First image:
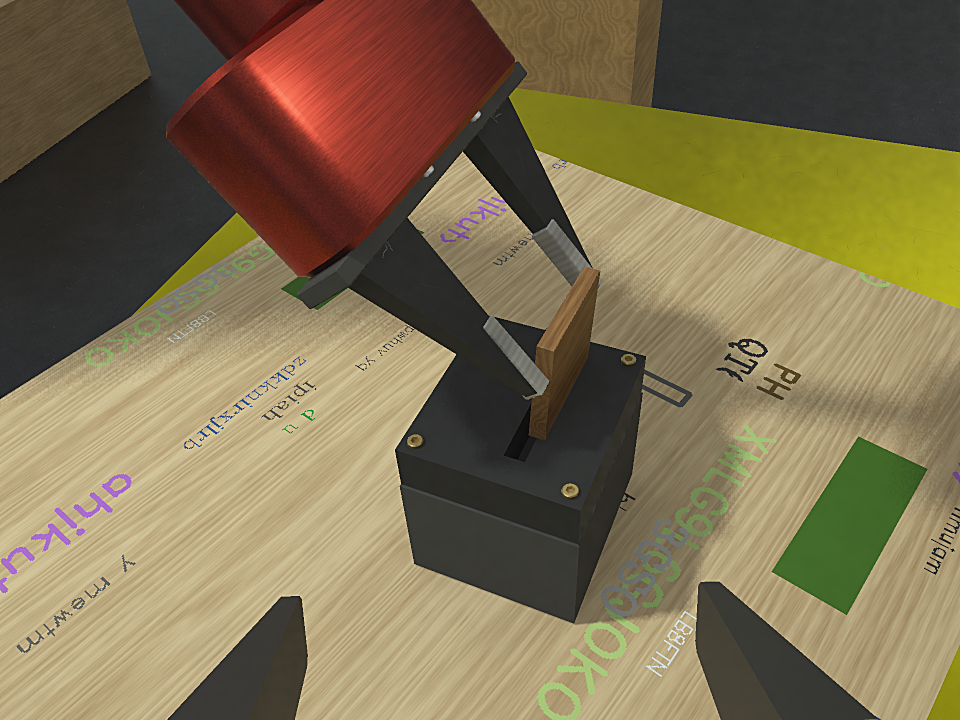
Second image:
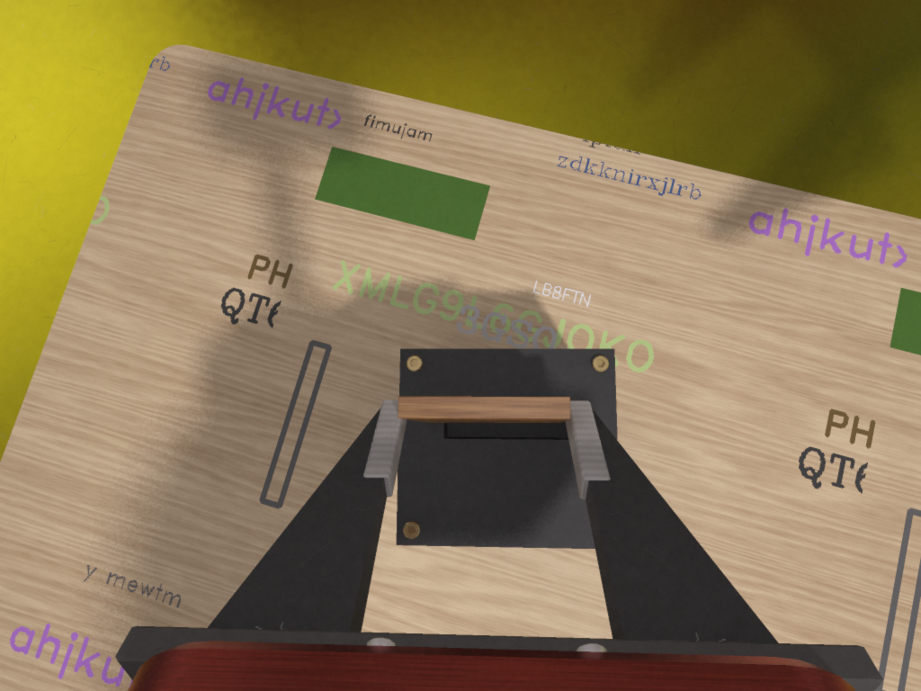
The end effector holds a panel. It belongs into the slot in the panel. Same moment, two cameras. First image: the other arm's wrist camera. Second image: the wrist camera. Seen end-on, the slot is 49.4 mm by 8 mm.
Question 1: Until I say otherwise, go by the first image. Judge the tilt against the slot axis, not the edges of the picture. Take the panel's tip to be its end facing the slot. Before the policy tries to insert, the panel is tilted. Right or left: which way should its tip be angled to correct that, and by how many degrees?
Right, 4 degrees
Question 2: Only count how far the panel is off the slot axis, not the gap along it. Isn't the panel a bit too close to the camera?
No
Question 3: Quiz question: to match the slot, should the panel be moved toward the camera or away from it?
Toward it
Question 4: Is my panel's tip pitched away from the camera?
No.
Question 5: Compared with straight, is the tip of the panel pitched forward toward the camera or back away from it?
The tip is pitched forward toward the camera.
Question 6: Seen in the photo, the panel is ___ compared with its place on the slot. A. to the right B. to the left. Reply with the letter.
A
